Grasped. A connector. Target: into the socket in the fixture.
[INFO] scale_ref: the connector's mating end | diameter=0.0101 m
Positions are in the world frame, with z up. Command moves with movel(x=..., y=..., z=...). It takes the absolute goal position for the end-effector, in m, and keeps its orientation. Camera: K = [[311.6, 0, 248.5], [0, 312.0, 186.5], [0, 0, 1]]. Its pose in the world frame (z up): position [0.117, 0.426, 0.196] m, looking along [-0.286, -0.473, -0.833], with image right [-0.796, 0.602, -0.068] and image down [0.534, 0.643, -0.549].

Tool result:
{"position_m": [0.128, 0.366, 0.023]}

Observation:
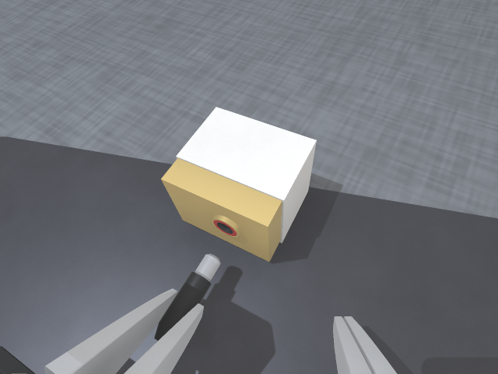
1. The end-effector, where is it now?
[0.128, 0.366, 0.023]
